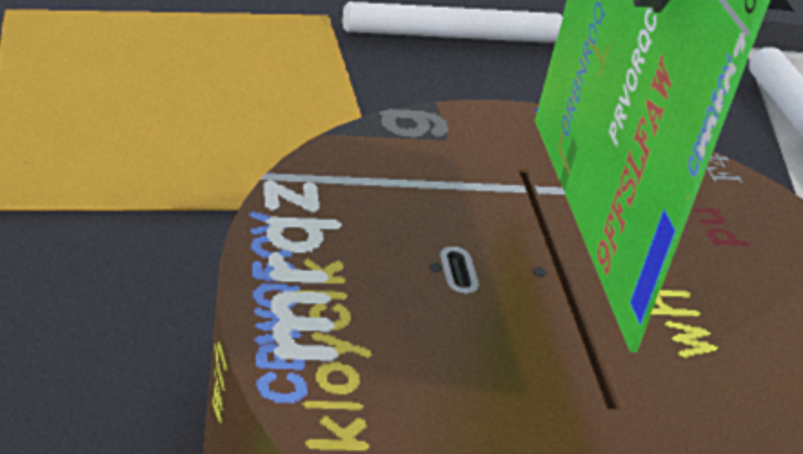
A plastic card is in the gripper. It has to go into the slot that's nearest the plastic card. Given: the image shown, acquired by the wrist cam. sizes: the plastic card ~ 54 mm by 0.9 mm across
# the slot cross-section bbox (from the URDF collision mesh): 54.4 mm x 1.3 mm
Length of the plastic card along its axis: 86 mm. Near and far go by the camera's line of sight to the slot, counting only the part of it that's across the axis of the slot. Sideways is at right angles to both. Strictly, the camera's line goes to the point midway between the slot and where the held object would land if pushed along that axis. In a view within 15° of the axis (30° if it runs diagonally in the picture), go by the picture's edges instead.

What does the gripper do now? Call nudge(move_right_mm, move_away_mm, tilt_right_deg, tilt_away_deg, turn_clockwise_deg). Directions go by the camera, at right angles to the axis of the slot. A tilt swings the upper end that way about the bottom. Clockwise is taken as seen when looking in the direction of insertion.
nudge(0.0, 0.1, 0, 0, 0)
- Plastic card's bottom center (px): (578, 222)
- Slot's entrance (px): (562, 273)
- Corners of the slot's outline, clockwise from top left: (521, 173), (528, 173), (615, 402), (606, 401)
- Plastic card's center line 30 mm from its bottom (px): (629, 60)
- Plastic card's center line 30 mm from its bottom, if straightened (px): (629, 59)
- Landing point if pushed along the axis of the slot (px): (562, 274)
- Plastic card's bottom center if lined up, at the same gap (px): (578, 222)
